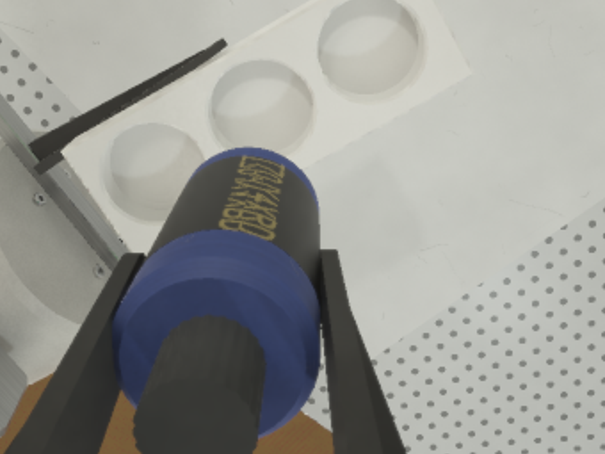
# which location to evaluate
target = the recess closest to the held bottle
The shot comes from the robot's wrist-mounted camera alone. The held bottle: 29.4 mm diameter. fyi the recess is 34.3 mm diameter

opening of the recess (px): (261,112)
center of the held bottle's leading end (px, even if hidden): (250,209)
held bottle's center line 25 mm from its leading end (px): (235,270)
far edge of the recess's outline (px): (255,163)
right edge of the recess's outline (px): (313,119)
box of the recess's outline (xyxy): [208, 61, 313, 163]
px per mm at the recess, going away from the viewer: 3.0
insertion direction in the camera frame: [-0.02, -0.20, 0.98]
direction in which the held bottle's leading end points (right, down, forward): [0.03, -0.20, 0.98]
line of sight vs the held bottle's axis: 25°
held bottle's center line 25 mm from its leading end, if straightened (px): (243,270)
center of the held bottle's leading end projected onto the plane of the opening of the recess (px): (261,120)
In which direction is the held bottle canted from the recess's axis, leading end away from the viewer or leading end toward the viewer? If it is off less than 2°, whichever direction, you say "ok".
ok
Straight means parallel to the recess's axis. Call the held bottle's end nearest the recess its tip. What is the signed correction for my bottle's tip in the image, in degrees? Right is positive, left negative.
-3°
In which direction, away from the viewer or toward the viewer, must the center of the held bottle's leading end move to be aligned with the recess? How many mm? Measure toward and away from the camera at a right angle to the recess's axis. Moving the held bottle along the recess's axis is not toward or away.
3 mm toward
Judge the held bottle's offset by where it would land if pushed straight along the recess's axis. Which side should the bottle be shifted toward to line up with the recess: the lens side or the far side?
the lens side
